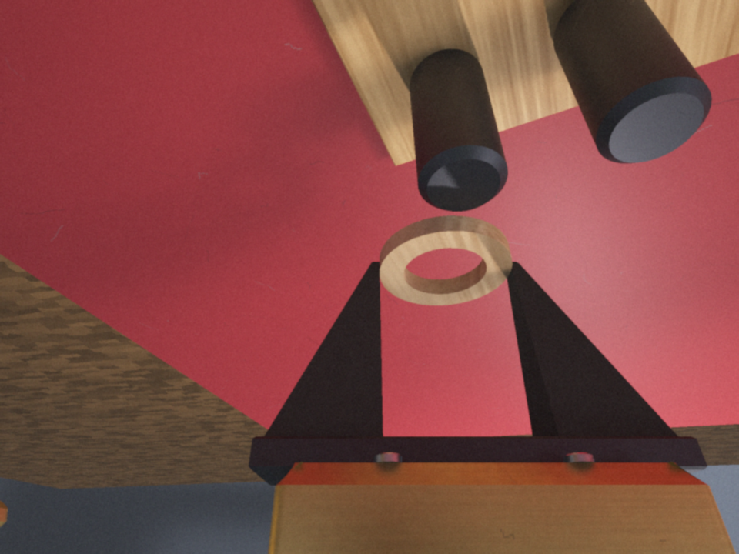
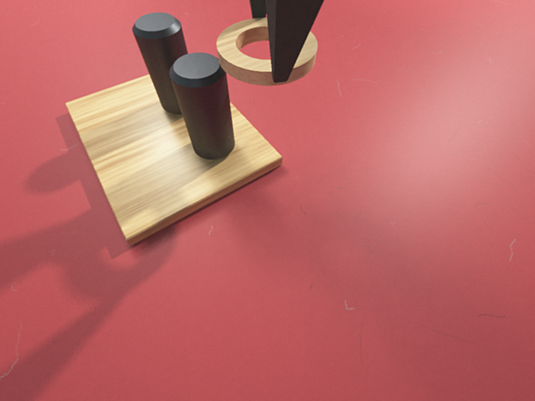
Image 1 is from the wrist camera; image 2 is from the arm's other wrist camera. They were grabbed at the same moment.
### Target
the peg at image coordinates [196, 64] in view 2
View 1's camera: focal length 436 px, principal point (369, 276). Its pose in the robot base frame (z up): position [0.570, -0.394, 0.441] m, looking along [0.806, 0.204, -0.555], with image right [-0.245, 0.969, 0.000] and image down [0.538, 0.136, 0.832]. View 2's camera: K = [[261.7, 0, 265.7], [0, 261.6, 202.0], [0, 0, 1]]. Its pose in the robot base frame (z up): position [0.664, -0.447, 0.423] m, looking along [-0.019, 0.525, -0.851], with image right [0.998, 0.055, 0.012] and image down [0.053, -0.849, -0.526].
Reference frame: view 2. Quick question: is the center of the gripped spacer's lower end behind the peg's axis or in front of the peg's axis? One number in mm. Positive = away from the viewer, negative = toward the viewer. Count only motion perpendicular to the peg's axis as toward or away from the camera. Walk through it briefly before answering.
View 2: leading end at (267, 56), peg at (196, 64)
View 1: leading end at (442, 257), peg at (463, 187)
Let g be the gap along the axis, d the offset away from view 2's camera, and s the offset to the right in view 2
s ≈ 25.6 mm
In view 2 it looks -0.4 mm out along the axis: 0.87 g + 0.49 d - 0.07 s = -0.4
In view 1 it looks -8.4 mm across the axis (right is positive): 0.94 d - 0.35 s = -8.4
Solving: g = 1.3 mm, d = 0.6 mm
Answer: 0.6
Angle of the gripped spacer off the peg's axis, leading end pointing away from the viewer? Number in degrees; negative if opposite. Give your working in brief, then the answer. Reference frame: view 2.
If it were straight, the gripped spacer would be seen about 61° from end-on
It's seen about 61° from end-on
Its back end leans 61 - 61 = 0°
Answer: 0
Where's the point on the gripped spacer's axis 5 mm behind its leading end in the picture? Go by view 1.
(444, 272)
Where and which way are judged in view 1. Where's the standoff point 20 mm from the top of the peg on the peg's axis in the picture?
(475, 257)
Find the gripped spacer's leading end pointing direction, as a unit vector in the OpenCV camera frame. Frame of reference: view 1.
[0.00, -0.83, 0.56]
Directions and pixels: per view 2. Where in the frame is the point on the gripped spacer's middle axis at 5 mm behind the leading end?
(267, 42)
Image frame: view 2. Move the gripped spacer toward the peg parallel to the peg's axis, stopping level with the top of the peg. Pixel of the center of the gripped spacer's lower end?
(266, 59)
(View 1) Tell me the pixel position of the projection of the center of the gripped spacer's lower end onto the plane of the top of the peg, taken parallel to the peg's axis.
(442, 254)
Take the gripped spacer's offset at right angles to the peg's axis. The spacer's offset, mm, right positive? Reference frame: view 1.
-7.3 mm
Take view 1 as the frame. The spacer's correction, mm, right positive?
7.3 mm
